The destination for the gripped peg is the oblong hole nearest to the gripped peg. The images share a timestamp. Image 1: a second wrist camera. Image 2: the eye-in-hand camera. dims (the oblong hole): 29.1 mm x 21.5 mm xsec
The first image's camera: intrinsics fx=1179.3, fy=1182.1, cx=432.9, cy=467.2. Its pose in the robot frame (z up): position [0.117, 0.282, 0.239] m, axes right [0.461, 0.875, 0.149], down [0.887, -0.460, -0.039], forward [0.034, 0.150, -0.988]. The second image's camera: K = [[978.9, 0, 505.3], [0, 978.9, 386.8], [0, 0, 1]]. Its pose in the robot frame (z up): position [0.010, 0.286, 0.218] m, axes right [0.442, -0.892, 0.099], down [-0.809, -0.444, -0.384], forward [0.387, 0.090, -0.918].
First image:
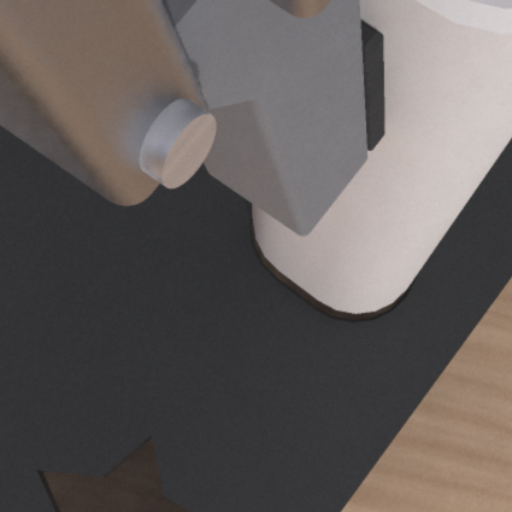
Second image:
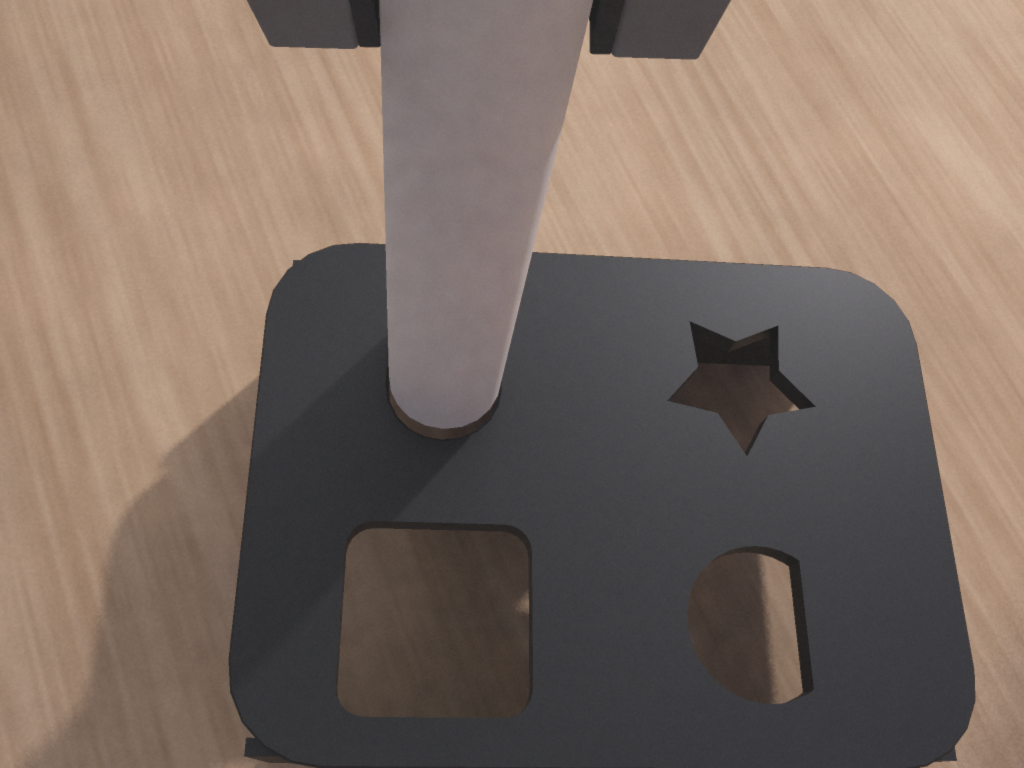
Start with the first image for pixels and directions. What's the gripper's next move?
It's lined up and straight, so slide it straight in.

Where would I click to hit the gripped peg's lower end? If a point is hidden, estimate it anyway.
(336, 236)

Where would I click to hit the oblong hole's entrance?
(335, 241)

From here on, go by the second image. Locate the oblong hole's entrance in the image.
(444, 368)

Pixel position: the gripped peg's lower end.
(445, 360)

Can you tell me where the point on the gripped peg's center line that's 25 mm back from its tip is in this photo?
(451, 299)

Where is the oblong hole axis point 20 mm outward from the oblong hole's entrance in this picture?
(449, 323)

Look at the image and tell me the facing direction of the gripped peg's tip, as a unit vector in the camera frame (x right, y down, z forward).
[-0.10, 0.39, 0.92]

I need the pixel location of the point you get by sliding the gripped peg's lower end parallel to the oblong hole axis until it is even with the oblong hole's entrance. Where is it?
(444, 368)

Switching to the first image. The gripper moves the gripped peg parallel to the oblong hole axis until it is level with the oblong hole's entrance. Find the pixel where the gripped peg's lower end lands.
(335, 241)

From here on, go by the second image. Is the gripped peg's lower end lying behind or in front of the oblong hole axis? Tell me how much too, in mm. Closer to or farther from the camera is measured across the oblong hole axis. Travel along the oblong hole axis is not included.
0.0 mm
